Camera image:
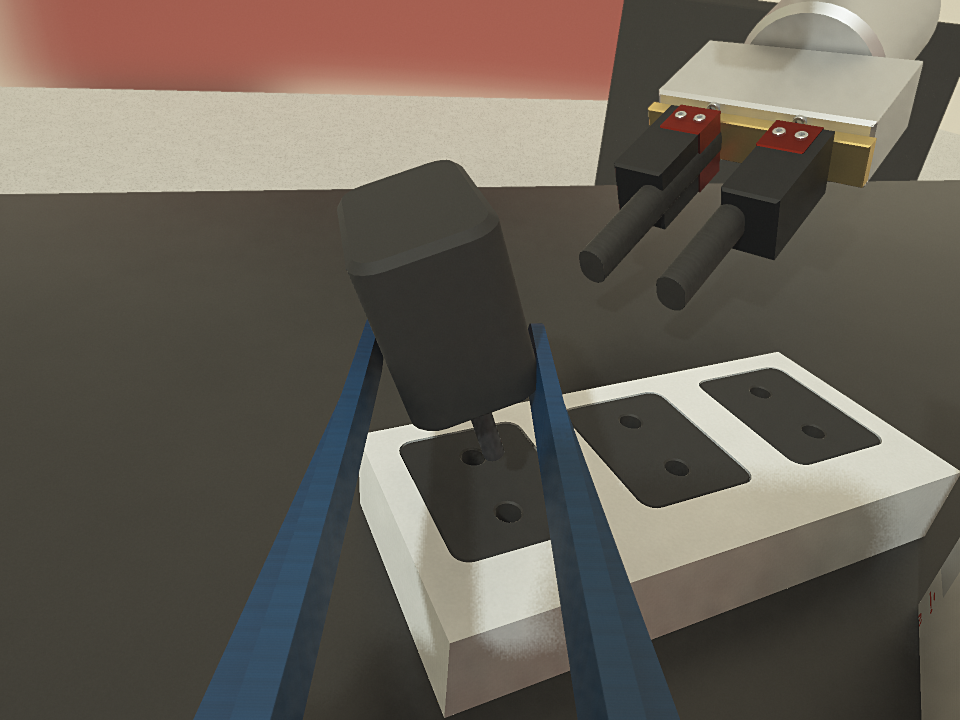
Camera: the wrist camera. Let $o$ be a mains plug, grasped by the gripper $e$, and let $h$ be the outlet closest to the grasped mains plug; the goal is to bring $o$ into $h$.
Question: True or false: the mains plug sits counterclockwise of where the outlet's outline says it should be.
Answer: False.

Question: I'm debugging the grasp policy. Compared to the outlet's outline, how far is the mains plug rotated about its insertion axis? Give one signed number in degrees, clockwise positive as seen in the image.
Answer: 10.4°

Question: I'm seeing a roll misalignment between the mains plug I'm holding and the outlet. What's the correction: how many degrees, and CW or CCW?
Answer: 10.4° CCW

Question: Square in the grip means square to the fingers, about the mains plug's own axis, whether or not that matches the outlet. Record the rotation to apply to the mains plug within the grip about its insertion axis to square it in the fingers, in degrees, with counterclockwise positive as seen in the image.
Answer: -13.0°

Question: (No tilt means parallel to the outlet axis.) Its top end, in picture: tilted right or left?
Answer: left

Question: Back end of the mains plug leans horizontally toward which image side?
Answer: Left

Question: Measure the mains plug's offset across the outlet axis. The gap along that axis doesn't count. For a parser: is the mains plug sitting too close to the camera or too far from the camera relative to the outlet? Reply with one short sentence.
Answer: It is too far from the camera.

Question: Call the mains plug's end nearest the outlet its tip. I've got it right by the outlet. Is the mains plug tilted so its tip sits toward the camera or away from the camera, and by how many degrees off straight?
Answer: Tip away from the camera, 6.2°

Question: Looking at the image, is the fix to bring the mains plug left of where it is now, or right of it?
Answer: The fix is to bring it right.
